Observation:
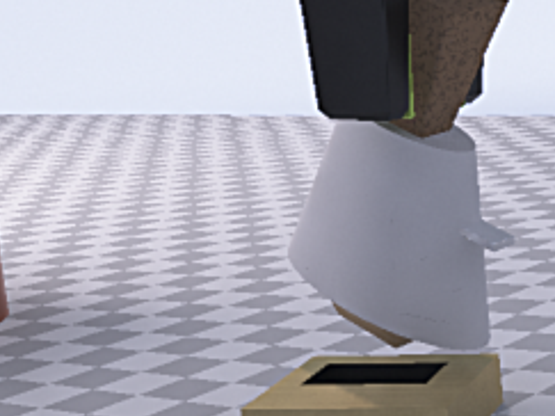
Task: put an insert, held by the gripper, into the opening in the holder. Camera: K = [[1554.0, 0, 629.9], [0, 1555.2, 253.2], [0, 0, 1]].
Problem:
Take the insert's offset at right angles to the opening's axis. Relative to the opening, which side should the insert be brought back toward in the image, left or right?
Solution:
Left

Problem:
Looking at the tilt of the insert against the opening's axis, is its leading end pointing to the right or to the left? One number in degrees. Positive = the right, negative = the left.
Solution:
-12

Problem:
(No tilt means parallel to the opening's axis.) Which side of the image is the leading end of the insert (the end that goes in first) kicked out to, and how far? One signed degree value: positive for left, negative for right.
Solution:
12°

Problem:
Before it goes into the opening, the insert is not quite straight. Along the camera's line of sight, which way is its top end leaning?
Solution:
Toward the camera

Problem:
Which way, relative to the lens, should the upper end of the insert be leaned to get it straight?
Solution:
Away from the lens

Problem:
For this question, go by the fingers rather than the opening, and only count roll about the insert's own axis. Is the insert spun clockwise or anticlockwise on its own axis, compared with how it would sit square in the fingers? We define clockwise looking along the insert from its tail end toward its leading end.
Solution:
Clockwise

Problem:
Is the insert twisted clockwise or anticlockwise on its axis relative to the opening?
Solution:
Clockwise

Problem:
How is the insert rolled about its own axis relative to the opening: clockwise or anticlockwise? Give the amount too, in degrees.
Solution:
26 degrees clockwise

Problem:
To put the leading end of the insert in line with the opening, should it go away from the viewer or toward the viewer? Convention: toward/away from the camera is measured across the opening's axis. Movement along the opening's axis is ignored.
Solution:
Toward

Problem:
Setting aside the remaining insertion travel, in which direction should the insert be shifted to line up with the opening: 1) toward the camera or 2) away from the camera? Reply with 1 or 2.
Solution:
1

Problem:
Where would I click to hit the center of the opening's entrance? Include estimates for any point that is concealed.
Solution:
(375, 373)

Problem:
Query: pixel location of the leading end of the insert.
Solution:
(381, 325)

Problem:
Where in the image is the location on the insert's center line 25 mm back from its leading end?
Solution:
(396, 216)

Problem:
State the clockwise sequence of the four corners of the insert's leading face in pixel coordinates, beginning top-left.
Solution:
(338, 314), (368, 303), (425, 336), (395, 349)

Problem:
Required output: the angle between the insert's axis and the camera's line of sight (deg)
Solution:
60

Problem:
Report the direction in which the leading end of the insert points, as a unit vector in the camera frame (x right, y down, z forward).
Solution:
[-0.19, 0.88, 0.43]

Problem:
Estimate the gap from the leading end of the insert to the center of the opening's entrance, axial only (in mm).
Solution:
5.4

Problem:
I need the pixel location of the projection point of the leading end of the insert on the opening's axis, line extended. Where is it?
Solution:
(372, 347)

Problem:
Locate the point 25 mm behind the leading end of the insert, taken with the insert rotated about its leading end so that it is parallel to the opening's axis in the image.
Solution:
(369, 205)

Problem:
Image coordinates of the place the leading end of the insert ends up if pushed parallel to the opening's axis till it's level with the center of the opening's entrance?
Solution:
(384, 350)
